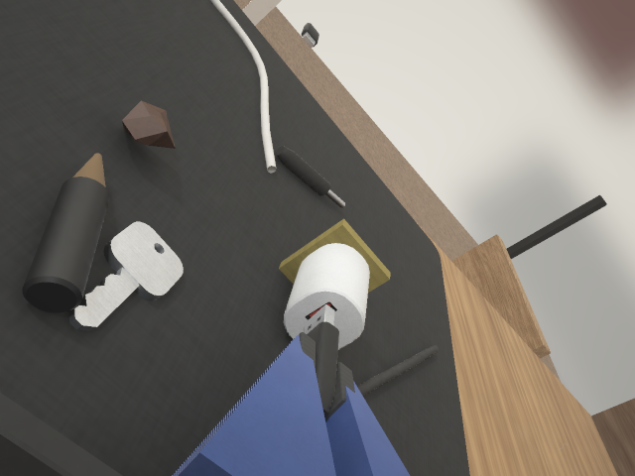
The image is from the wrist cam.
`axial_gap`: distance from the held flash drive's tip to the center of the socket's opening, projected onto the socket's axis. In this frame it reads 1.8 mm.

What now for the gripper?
Tilt the held flash drive's back end 4° left and 2° closer to the camera, pivoting on its tip. Roll it 9° clockwise, as seen from its back end. Then slide it straight in.

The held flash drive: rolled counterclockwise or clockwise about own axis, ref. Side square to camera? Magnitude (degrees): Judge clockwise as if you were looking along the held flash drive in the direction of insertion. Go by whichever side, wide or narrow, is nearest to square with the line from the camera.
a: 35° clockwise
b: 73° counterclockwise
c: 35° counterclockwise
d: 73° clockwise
a
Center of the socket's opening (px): [320, 313]
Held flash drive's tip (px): [320, 316]
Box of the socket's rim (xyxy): [304, 301, 337, 325]
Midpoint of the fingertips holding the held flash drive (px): [318, 361]
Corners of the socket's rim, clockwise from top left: [304, 316], [329, 301], [337, 310], [312, 325]
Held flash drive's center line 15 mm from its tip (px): [316, 344]
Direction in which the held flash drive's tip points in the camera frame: [0.08, -0.51, 0.85]
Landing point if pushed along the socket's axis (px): [320, 313]
